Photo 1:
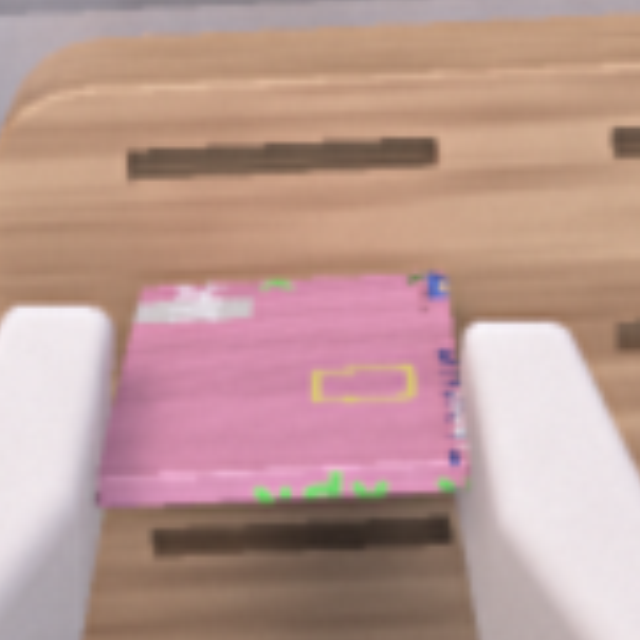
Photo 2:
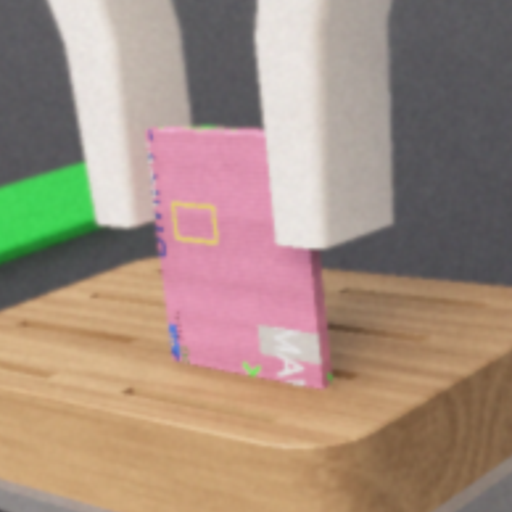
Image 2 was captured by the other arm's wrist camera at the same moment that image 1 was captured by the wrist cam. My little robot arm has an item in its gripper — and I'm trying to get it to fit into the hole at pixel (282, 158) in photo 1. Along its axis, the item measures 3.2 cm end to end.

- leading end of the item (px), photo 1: [294, 291]
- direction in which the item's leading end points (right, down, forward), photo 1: [0.03, -0.16, 0.99]
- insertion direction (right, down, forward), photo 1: [0.00, -0.19, 0.98]
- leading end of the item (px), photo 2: [249, 372]
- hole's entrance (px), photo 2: [197, 403]
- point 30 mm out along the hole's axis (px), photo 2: [169, 166]
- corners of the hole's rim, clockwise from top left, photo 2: [119, 392], [132, 386], [284, 416], [270, 423]
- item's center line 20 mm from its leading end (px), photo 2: [232, 223]
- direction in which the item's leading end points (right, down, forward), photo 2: [0.13, 0.97, 0.21]
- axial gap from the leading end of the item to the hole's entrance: 1 mm
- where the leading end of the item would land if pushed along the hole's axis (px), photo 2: [249, 376]
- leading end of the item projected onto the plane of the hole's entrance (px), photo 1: [294, 288]
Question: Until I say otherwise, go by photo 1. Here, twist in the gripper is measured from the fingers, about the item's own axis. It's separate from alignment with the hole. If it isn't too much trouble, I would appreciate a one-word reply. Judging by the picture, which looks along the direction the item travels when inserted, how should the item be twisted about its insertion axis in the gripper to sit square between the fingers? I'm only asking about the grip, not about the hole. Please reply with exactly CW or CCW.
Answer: CW
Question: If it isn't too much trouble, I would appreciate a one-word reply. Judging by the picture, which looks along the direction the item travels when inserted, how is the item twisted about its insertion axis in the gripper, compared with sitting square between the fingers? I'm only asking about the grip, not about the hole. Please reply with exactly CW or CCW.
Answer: CCW
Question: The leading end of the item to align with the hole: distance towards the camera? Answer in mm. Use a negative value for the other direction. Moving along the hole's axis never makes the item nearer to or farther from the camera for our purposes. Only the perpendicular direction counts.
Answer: 11
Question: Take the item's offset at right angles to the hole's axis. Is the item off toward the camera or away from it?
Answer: away
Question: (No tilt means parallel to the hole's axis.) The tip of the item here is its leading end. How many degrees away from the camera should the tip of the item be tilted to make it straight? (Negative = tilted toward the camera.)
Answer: -2°
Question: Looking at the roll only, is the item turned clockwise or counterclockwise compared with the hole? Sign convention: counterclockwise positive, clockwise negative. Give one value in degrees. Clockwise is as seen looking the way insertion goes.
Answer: 1
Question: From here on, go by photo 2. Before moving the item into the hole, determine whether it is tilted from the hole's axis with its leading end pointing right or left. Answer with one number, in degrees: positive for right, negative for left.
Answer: 0
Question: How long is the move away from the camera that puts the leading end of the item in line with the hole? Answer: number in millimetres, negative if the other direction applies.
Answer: -8
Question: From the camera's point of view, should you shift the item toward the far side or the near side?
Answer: The near side
